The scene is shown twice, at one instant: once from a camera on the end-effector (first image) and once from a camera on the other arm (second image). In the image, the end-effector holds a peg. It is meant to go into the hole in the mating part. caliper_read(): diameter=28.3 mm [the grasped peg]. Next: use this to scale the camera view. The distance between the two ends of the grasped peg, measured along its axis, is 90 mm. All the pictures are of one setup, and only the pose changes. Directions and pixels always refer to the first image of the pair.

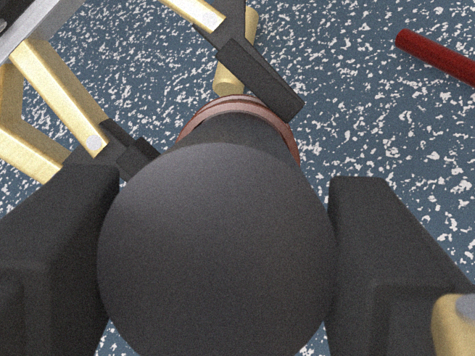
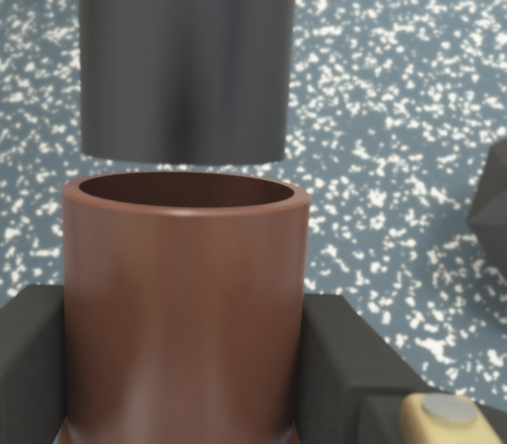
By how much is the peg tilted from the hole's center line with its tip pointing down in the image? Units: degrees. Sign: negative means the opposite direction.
0
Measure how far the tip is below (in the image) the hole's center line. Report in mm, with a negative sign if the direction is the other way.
-1
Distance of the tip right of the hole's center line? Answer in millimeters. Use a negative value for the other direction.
0
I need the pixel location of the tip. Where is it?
(235, 165)
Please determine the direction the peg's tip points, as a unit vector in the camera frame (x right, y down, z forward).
[-0.01, -0.01, 1.00]

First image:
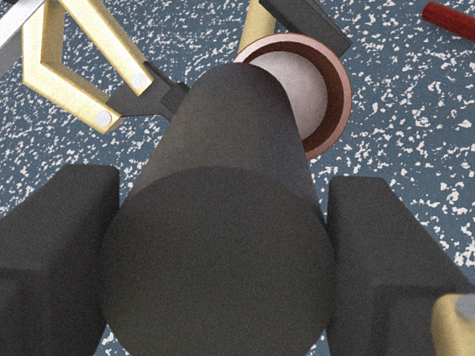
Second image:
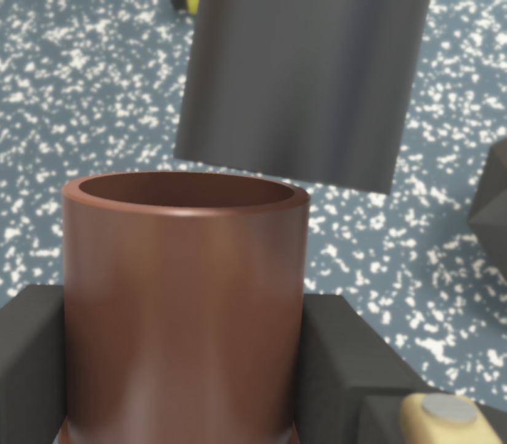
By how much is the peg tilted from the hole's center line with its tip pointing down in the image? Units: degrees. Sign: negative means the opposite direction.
-11
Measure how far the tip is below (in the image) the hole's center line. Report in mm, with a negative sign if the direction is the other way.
4
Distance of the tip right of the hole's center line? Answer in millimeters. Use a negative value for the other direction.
-13
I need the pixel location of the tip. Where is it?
(237, 115)
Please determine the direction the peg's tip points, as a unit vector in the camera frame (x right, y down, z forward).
[0.00, -0.18, 0.98]
